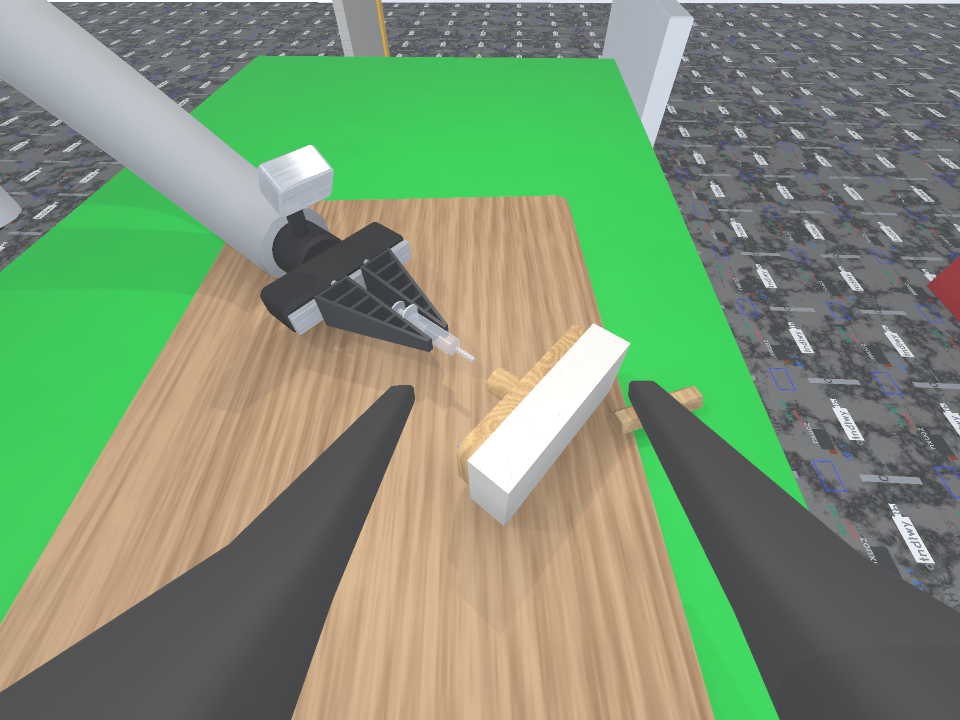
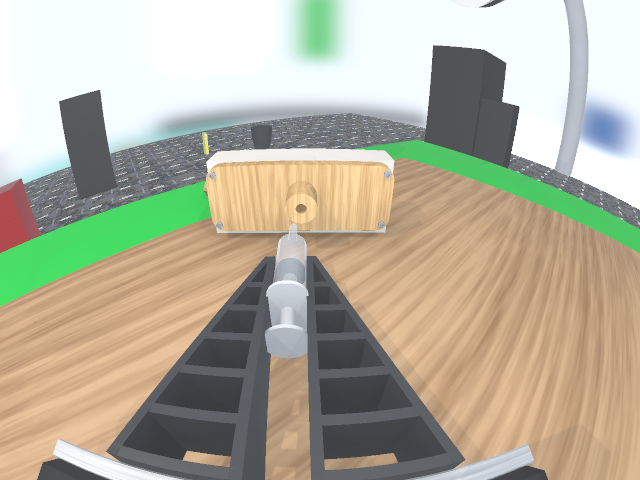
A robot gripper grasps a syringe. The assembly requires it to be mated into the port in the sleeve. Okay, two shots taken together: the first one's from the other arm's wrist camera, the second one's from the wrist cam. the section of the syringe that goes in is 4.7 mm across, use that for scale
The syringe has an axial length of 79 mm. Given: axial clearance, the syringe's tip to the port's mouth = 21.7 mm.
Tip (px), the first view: (474, 360)
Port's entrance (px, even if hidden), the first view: (494, 378)
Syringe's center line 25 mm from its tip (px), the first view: (448, 343)
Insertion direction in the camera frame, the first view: [0.76, 0.51, -0.40]
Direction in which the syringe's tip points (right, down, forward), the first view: [0.77, 0.50, -0.40]
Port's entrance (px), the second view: (301, 208)
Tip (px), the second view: (293, 226)
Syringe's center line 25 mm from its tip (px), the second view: (291, 252)
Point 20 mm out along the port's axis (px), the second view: (300, 224)
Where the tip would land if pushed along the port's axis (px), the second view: (295, 209)
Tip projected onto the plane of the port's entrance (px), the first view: (497, 375)
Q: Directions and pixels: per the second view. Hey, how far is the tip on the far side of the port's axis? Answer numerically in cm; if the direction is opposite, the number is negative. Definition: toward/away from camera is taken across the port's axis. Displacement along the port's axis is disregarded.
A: +0.07
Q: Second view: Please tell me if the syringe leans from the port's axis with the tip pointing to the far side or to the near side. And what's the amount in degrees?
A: 0 degrees
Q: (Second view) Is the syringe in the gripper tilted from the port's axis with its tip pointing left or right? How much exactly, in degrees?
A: Left, 1 degree
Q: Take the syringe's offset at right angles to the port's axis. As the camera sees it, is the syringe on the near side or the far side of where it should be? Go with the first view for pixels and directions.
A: the far side
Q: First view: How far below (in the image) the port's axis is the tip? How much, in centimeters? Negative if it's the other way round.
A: -0.29
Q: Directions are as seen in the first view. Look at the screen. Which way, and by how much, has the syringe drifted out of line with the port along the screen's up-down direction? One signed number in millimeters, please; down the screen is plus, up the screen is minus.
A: -2.9 mm
